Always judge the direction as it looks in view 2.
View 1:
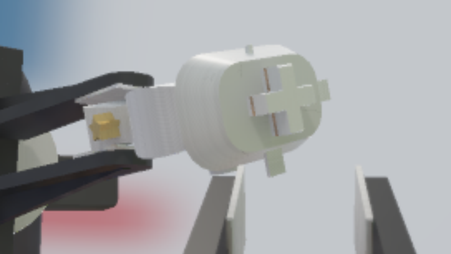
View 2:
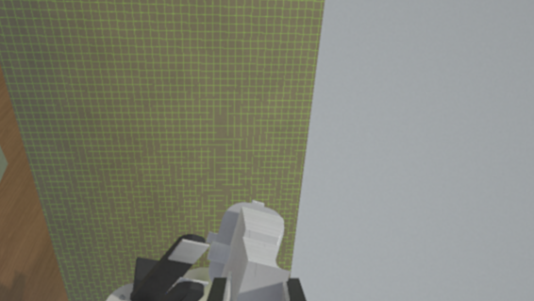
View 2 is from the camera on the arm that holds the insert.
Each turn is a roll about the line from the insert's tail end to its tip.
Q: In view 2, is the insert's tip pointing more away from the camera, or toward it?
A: away
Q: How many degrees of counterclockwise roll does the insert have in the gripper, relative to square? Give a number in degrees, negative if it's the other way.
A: -16
